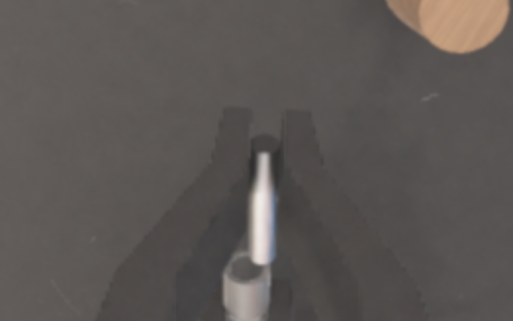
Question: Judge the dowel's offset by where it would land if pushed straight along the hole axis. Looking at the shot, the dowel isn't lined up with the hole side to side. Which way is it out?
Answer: Right
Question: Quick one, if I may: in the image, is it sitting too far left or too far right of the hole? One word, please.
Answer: right
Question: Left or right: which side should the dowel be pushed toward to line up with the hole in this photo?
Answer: left
